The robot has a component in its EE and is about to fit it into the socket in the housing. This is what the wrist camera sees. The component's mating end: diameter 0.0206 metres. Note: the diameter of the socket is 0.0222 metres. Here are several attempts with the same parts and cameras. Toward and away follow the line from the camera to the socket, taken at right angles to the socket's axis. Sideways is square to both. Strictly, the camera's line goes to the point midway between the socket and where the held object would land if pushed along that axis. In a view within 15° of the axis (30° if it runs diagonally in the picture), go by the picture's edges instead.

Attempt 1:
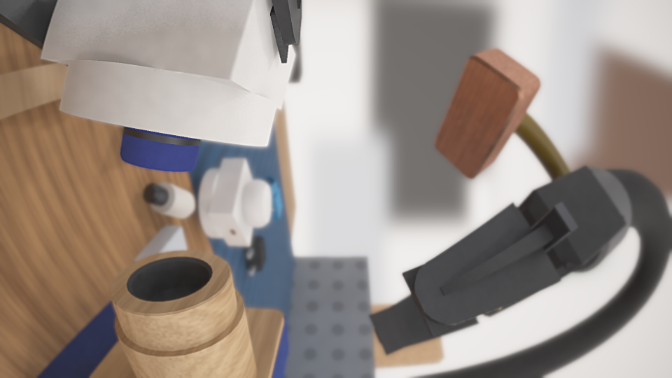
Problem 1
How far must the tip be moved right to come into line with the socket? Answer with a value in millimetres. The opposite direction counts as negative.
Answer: -2.0
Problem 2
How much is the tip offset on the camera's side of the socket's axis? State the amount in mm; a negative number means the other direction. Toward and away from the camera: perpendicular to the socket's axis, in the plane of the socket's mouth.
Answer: -5.6
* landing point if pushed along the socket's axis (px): (173, 266)
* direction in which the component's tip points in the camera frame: [-0.24, 0.96, 0.14]

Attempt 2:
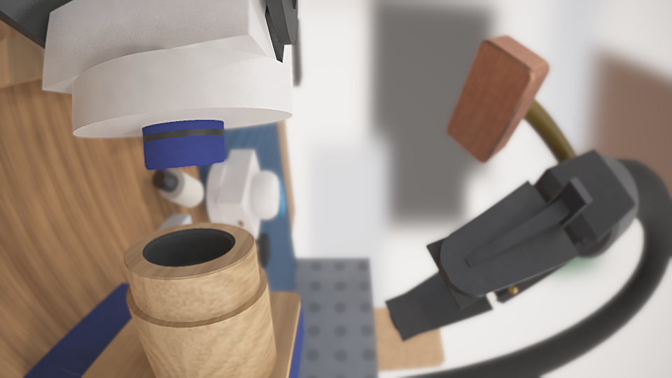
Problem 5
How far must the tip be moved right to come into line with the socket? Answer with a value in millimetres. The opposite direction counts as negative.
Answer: -1.7
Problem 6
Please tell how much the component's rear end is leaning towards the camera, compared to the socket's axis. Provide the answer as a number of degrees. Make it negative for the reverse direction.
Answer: -6
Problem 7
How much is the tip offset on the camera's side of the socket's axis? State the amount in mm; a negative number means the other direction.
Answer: -3.7
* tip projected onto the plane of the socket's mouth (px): (194, 238)
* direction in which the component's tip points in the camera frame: [0.05, 0.99, 0.14]

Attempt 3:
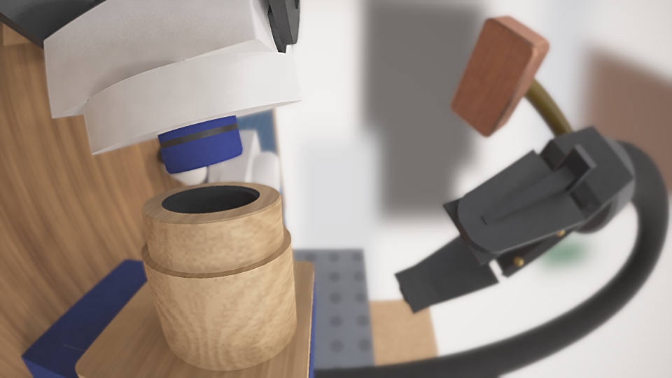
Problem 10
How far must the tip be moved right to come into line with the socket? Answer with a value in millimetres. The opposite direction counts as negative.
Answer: 0.5
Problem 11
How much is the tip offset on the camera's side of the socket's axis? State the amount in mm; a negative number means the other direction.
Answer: -6.6
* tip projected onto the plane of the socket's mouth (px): (207, 191)
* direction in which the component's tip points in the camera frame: [0.18, 0.95, 0.26]

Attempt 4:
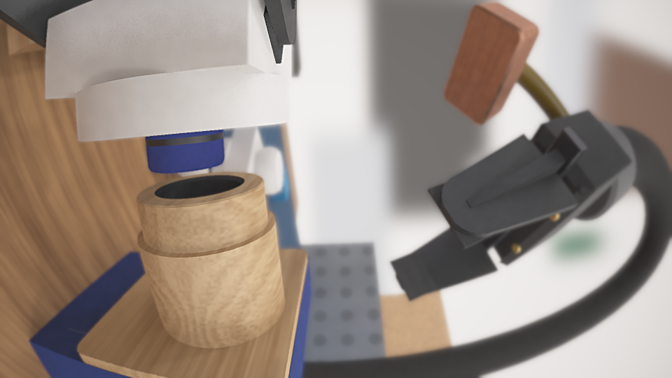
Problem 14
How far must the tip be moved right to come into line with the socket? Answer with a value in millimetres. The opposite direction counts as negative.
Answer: 2.7
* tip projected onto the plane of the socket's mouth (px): (189, 185)
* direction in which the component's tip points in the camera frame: [0.00, 0.97, 0.25]

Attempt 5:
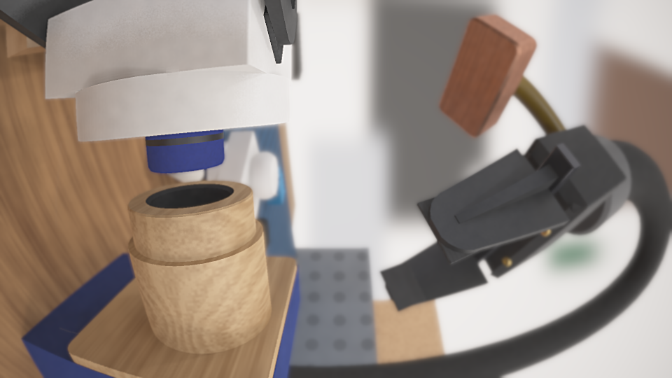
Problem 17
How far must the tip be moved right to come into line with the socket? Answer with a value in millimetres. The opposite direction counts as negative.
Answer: 0.0
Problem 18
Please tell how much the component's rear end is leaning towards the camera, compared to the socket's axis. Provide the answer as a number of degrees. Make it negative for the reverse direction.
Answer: 0
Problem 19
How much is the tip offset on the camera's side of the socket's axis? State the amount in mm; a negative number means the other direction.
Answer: 0.0
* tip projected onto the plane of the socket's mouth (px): (189, 194)
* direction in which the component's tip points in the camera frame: [0.00, 0.97, 0.25]

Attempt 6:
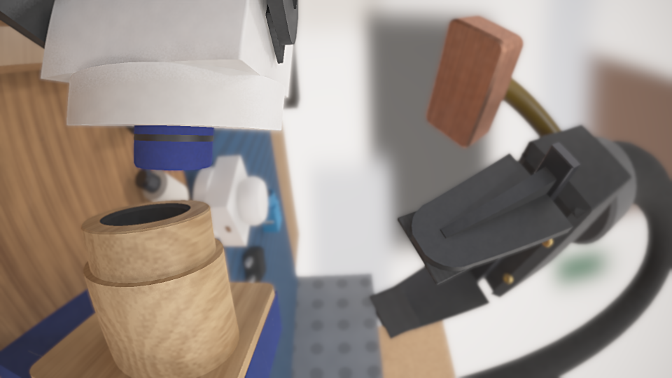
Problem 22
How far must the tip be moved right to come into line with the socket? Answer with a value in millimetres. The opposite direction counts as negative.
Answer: -8.6
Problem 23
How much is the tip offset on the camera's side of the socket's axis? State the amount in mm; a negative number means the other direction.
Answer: -1.1
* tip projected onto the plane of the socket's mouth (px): (177, 207)
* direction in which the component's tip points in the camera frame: [-0.08, 0.98, 0.16]

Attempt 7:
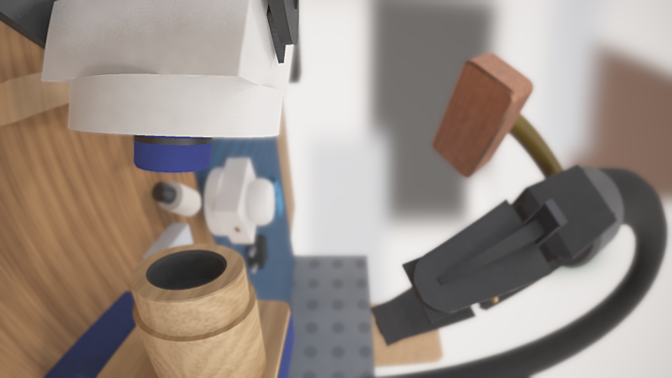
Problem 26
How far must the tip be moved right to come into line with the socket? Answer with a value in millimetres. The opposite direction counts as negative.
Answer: -0.4
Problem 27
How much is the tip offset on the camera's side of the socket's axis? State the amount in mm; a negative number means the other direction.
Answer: -0.6
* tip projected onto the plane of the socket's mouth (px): (187, 266)
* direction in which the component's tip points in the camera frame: [-0.12, 0.97, 0.21]

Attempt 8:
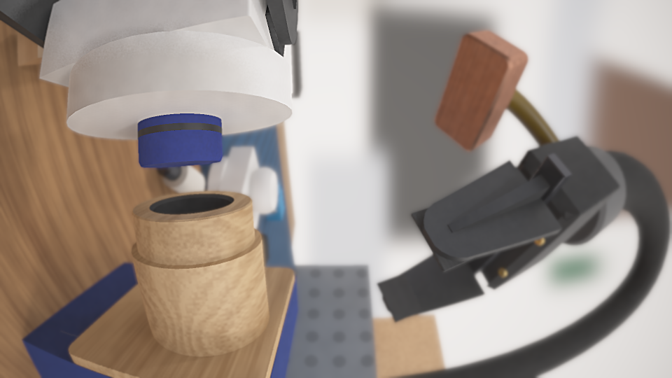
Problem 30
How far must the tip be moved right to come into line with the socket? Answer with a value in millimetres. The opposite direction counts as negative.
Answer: 2.0
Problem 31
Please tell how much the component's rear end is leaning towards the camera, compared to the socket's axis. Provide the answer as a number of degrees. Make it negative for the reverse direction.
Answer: -9
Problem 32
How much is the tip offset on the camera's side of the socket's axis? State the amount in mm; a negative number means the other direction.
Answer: 10.5
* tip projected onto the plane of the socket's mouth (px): (185, 212)
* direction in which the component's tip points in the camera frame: [0.06, 1.00, 0.05]
